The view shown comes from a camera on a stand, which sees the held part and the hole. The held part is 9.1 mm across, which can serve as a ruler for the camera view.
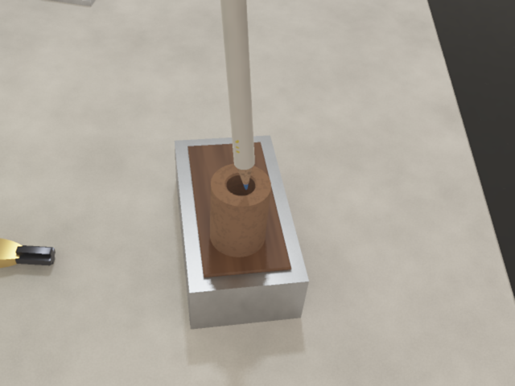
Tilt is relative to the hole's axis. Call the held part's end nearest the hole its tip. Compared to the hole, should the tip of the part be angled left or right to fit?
Left.
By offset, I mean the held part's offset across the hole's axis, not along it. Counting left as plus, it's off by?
-2.5 mm
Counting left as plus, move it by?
2.5 mm
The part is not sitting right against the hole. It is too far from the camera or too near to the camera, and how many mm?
Too near to the camera, by 5.8 mm.
